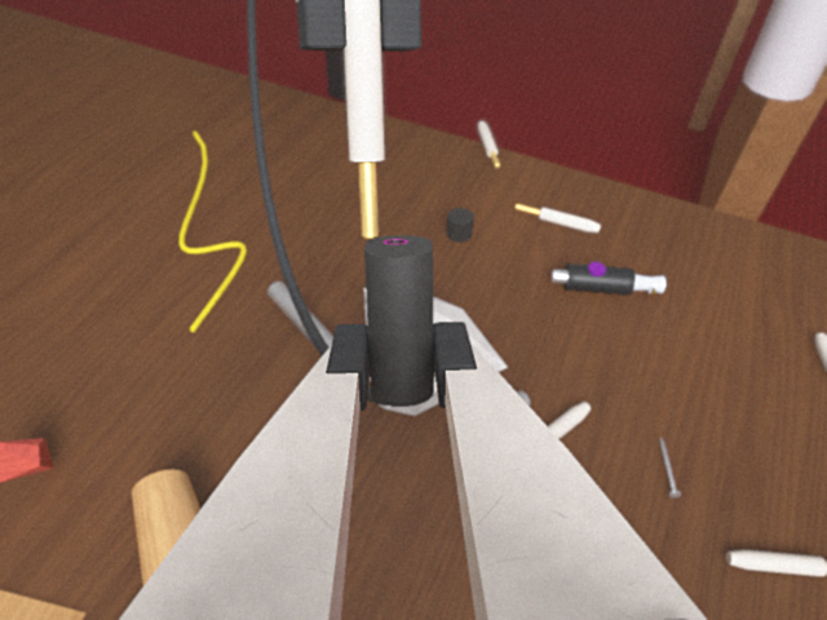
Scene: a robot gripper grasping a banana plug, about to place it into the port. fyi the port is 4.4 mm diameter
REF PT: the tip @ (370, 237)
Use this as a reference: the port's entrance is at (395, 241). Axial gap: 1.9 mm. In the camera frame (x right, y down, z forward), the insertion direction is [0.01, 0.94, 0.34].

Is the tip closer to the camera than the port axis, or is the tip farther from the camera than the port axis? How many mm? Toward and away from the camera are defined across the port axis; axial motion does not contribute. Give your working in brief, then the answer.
Tip at (370, 237), port at (395, 241)
Gap along the axis ≈ 1.9 mm
Pushed straight in, it lands at (370, 245)
Its miss has a component of 2.6 px closer to the camera
Scale that way ≈ 0.93 px/mm
Offset = 2.6 / 0.93 = 2.8 mm
Final answer: 2.8 mm closer
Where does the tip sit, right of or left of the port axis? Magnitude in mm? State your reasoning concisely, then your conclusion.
Tip at (370, 237), port at (395, 241)
Gap along the axis ≈ 1.9 mm
Pushed straight in, it lands at (370, 245)
Its miss has a component of 25.2 px left
Scale that way ≈ 4.16 px/mm
Offset = 25.2 / 4.16 = 6.1 mm
Final answer: 6.1 mm left
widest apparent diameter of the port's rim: 18 px
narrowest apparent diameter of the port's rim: 4 px
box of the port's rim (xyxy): [386, 240, 404, 243]
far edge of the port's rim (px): (395, 240)
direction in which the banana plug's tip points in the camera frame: [0.01, 0.94, 0.34]
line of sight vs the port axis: 77°
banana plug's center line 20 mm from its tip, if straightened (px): (366, 150)
